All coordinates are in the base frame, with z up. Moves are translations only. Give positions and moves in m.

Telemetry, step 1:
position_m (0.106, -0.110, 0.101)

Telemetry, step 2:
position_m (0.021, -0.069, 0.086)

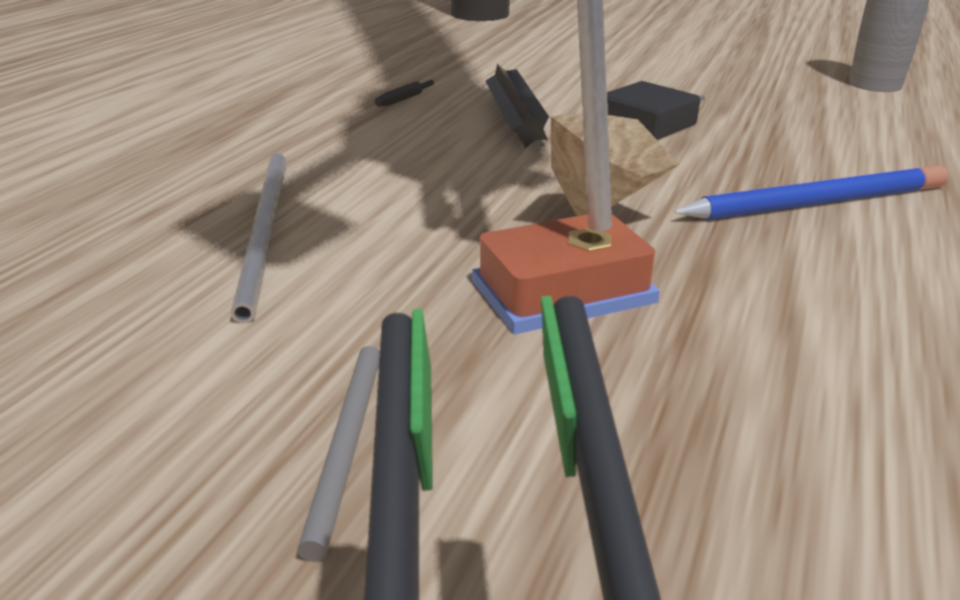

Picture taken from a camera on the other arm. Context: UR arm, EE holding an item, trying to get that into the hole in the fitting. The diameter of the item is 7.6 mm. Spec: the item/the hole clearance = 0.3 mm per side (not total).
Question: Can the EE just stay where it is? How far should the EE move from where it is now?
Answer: (0.000, 0.000, 0.000)

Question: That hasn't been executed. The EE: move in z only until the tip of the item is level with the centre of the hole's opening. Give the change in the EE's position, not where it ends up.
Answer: (0.000, 0.000, -0.006)
